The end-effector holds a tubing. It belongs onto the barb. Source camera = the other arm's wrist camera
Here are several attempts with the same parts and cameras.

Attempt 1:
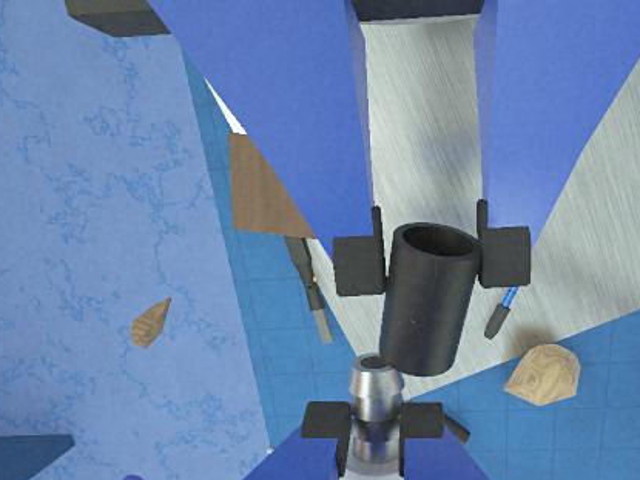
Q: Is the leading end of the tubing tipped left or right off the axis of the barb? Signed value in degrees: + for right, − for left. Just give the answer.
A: -8
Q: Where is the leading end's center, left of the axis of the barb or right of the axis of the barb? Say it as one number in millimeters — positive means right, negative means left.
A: +9.7

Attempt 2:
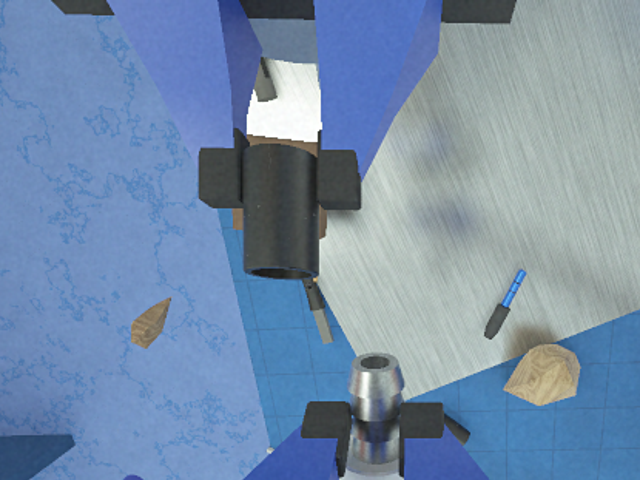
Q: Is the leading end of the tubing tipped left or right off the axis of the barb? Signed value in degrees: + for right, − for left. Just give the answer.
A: -5
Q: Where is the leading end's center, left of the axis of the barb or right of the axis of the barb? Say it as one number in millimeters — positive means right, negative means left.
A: -20.1

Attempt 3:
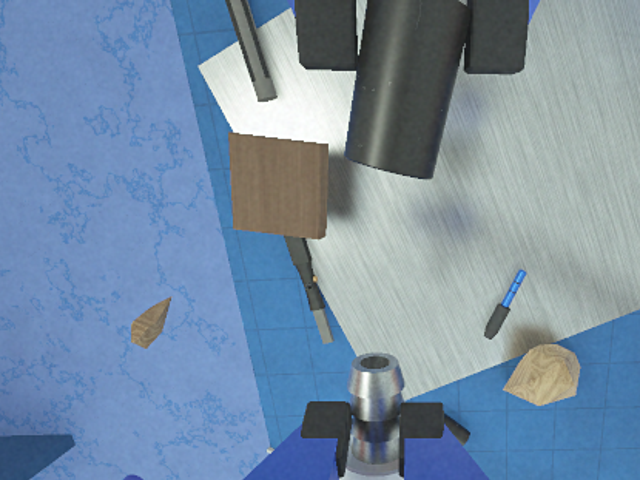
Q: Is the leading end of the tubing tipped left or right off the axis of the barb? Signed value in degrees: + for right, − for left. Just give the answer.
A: -13
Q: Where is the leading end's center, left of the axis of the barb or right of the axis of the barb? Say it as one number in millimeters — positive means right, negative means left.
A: +4.1
